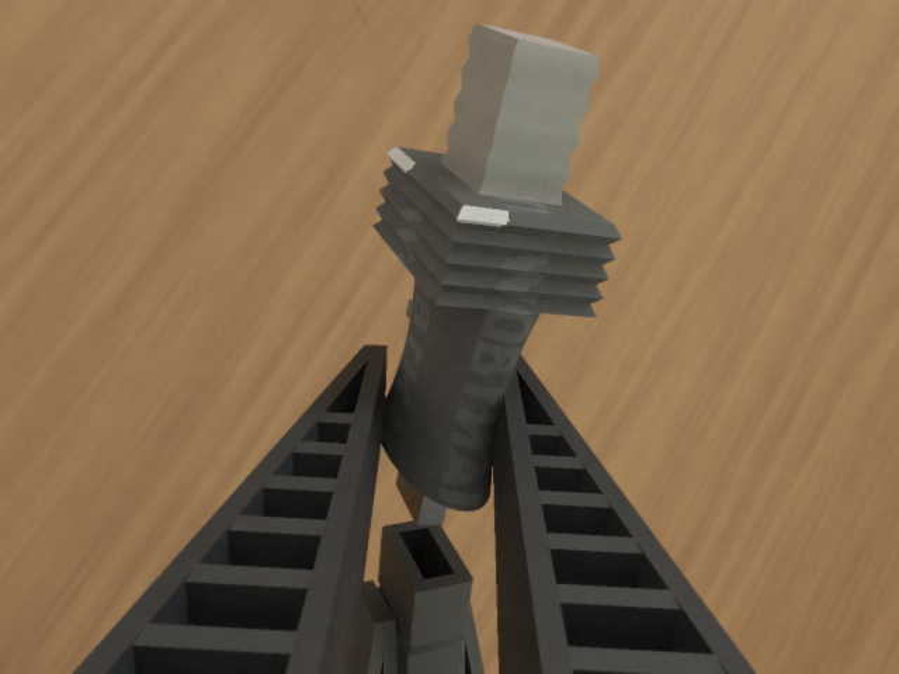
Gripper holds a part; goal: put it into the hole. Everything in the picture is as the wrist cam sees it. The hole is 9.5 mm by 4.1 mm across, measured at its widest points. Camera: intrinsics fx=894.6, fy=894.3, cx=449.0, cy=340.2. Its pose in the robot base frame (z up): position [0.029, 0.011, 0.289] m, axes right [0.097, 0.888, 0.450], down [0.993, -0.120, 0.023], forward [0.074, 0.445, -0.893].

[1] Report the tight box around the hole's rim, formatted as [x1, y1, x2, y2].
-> [398, 527, 454, 579]
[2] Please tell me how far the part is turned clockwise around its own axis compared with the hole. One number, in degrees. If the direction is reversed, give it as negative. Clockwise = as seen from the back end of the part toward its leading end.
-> +2.6
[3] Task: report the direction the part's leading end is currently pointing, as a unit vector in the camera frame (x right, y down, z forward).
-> [-0.22, 0.90, 0.38]
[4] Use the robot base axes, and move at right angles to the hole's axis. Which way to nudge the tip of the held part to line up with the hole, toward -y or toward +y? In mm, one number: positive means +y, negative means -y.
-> +2
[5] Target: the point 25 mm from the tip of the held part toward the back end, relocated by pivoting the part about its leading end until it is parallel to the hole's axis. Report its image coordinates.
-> (436,323)
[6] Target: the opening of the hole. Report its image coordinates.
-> (426,552)
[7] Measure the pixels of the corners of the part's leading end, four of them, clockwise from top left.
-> (396,486), (419,485), (441,525), (416,525)
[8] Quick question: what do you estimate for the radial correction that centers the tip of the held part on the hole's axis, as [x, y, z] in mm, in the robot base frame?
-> [0.1, 1.7, 0.3]
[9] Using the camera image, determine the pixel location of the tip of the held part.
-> (418,505)
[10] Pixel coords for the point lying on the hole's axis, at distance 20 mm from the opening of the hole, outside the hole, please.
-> (440,419)
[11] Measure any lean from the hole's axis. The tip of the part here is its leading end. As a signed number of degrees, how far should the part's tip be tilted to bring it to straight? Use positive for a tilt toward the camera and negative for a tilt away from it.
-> -3.2°
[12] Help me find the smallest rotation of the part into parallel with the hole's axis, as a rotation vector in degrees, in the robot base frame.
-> [3, -1, 7]
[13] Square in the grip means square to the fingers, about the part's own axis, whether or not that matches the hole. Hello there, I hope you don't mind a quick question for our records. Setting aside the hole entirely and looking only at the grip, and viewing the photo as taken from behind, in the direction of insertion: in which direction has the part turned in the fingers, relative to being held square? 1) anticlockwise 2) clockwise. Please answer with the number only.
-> 1
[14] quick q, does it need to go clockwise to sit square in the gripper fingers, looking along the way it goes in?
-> yes
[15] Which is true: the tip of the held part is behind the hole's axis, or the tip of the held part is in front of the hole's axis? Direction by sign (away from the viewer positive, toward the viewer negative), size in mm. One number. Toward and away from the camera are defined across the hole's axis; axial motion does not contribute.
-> 0
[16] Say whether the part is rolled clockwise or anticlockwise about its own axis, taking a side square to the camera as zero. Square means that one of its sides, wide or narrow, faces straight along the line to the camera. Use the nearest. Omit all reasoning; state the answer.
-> anticlockwise
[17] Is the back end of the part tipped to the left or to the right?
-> right
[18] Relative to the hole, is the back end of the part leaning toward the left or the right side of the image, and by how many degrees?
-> Toward the right side, 7.2 degrees
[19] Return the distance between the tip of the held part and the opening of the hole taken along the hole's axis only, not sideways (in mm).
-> 8
